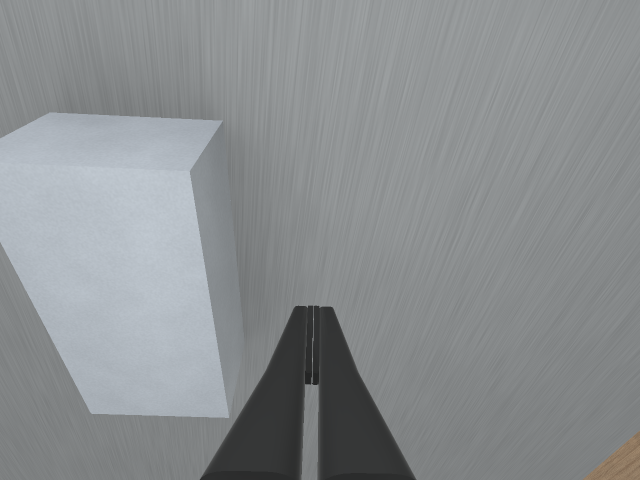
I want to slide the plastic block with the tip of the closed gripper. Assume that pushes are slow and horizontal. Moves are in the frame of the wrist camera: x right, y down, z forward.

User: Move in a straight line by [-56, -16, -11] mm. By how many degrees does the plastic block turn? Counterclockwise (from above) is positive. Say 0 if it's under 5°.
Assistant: 12

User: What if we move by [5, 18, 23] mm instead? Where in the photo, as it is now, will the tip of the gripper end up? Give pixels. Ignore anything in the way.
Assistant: [326, 343]

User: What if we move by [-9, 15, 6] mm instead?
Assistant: [290, 347]

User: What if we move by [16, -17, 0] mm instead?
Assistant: [357, 266]

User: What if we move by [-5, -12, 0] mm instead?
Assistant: [299, 278]
